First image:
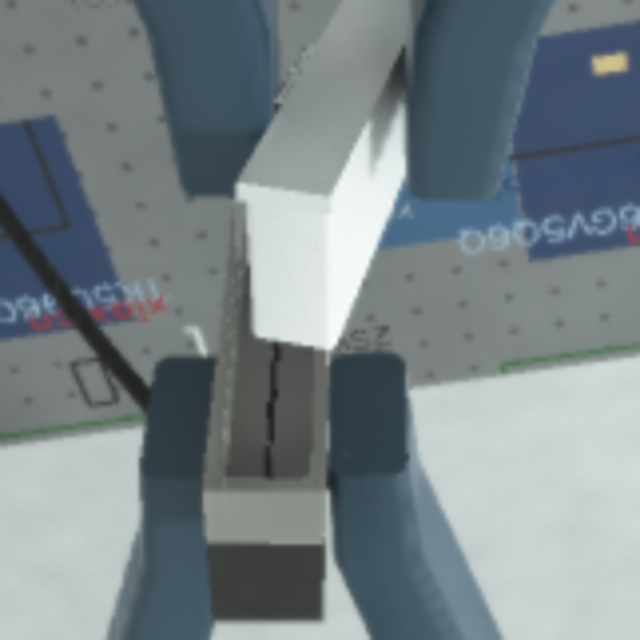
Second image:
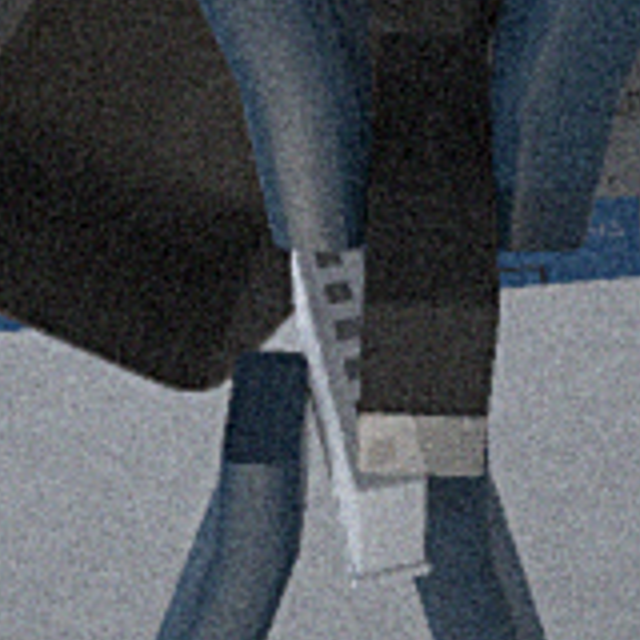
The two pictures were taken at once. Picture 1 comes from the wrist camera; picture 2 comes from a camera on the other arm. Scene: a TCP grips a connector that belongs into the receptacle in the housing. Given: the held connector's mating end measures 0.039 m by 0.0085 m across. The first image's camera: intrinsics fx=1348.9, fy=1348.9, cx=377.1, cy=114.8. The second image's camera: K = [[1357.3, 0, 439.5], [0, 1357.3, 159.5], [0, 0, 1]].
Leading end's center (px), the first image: (344, 227)
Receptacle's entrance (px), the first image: (274, 332)
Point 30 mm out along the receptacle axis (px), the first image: (269, 122)
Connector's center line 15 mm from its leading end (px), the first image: (343, 114)
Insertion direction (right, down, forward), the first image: [-0.03, 0.79, 0.61]
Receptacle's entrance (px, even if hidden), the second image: (421, 318)
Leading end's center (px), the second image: (353, 348)
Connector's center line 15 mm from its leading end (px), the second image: (355, 421)
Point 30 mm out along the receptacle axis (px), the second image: (411, 485)
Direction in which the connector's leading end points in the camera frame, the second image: [0.03, -0.72, -0.70]
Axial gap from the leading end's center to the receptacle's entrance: 11.1 mm
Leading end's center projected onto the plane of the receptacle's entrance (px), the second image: (355, 281)
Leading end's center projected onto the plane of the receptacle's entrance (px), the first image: (343, 298)
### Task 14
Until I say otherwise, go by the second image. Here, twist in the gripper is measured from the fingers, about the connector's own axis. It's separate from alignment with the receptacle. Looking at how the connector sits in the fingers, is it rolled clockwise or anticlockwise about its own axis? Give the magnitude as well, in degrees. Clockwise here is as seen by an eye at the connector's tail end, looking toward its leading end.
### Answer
Clockwise, 15°
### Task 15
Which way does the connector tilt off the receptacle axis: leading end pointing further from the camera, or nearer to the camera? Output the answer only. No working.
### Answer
Nearer
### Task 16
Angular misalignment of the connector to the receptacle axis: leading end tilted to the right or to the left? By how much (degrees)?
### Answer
Left, 1°
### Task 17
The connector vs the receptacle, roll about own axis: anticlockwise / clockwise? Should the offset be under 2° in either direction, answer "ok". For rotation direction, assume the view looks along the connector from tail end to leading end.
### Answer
Clockwise
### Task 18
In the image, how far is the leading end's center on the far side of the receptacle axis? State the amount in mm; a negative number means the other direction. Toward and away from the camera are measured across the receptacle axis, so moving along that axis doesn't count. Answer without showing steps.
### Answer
5.4
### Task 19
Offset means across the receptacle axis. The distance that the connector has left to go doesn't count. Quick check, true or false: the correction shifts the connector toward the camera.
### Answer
True
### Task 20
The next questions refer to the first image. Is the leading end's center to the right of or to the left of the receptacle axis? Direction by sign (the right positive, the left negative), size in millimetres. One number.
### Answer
7.9
